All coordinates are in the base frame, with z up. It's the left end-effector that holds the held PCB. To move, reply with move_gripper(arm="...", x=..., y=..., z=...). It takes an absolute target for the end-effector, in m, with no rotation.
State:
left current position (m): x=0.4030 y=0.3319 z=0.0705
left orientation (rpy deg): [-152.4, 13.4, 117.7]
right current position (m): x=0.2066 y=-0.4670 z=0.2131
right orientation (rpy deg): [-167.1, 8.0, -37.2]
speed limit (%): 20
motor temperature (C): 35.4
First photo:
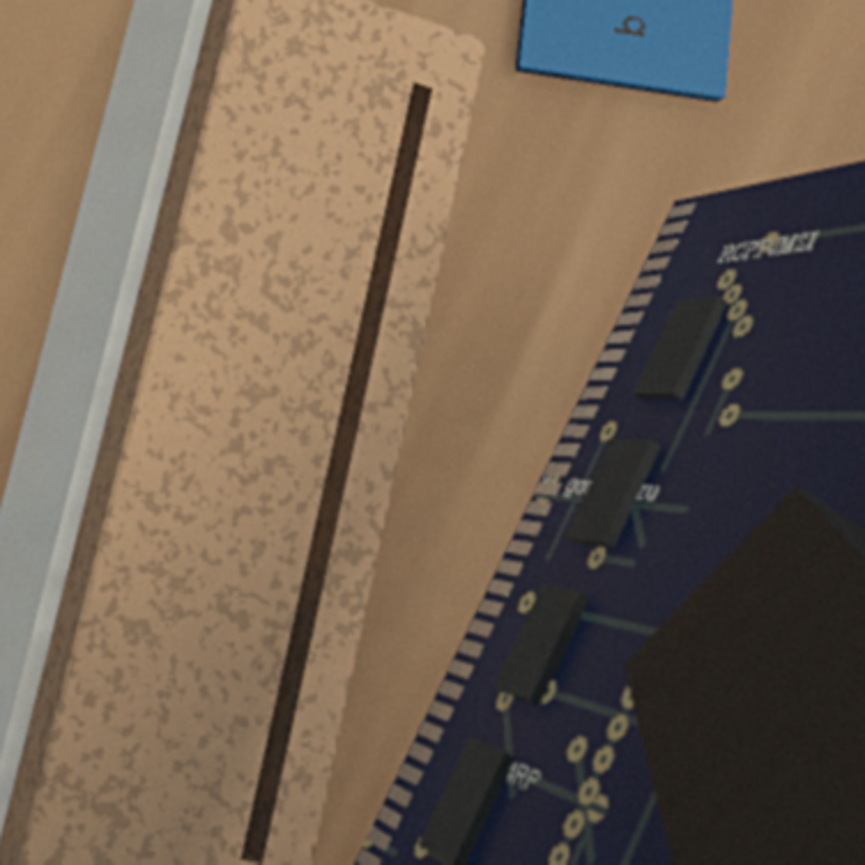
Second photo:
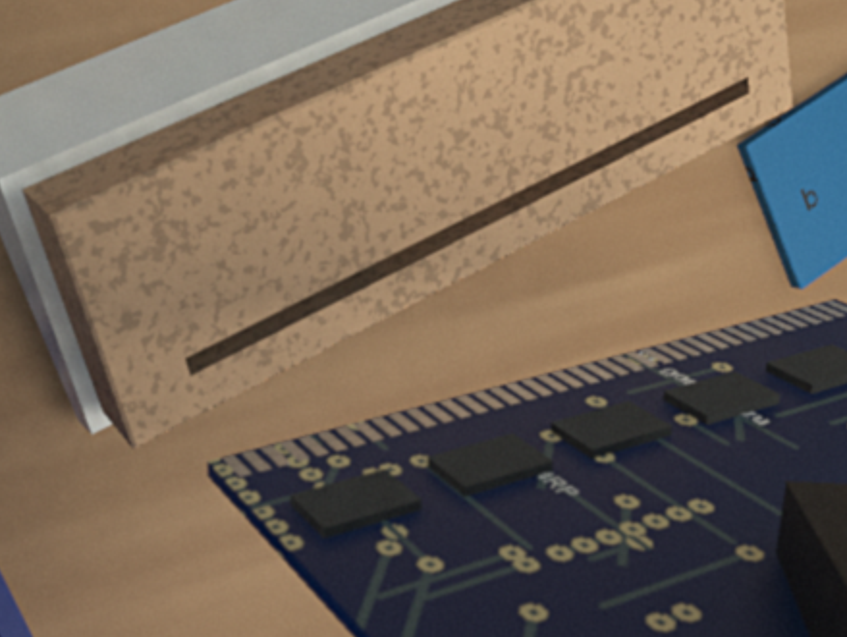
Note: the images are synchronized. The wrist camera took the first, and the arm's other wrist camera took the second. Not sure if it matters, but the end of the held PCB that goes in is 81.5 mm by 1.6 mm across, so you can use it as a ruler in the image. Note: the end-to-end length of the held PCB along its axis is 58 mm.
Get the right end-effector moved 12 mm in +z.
move_gripper(arm="right", x=0.2066, y=-0.4670, z=0.2251)
